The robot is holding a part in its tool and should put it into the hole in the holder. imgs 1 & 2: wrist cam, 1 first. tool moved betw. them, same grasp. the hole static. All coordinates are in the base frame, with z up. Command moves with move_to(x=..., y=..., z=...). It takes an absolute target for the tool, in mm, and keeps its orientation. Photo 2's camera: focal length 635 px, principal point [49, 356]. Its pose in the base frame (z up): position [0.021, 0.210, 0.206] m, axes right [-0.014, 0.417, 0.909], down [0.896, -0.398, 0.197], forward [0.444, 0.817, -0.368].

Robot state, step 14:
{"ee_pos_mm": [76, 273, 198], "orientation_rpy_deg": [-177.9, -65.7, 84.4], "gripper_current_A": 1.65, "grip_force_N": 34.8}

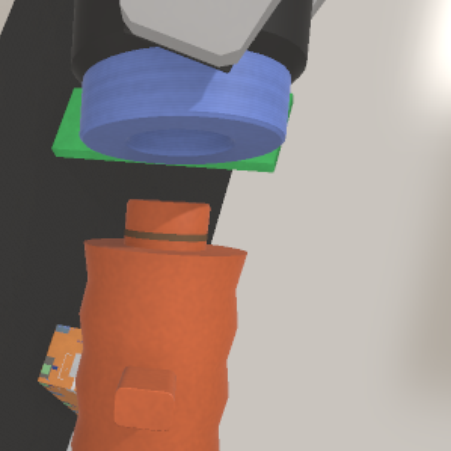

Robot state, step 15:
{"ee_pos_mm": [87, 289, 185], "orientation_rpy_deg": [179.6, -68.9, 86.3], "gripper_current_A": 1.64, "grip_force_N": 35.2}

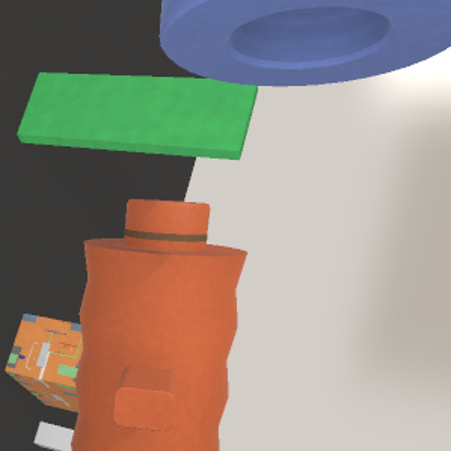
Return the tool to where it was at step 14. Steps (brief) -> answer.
Now at [87, 289, 185]
Move by [-11, -16, 13]
x: 87 - 11 = 76
y: 289 - 16 = 273
z: 185 + 13 = 198
So: move_to(x=76, y=273, z=198)
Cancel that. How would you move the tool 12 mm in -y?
move_to(x=87, y=277, z=185)
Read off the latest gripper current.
1.64 A
